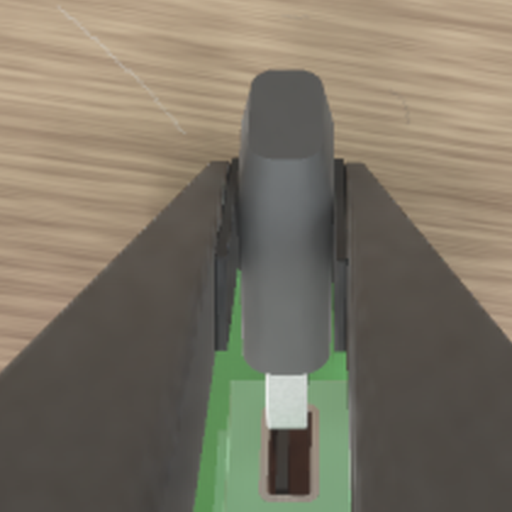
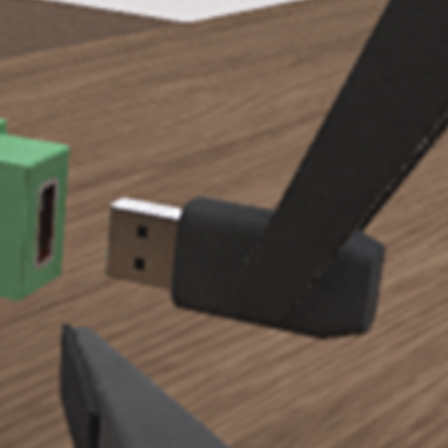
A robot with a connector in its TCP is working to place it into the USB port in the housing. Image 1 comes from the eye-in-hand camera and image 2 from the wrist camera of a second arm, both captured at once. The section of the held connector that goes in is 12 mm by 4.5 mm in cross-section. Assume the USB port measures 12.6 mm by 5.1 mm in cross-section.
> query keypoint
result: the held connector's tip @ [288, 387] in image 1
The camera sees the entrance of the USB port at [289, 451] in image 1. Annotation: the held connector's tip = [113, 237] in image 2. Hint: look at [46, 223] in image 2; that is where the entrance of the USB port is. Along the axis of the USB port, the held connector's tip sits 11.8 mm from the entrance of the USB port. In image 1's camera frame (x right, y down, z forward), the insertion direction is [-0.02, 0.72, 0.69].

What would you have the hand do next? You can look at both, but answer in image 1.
It's lined up and straight, so slide it straight in.
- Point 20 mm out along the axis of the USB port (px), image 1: [289, 341]
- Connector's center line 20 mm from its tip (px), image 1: [287, 266]
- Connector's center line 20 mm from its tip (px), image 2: [233, 261]
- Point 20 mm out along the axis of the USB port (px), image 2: [160, 246]
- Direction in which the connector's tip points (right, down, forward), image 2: [-0.86, -0.22, 0.46]
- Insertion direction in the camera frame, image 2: [-0.86, -0.22, 0.46]
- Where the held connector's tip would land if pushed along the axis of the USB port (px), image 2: [46, 224]
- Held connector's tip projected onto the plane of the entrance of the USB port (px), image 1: [288, 450]
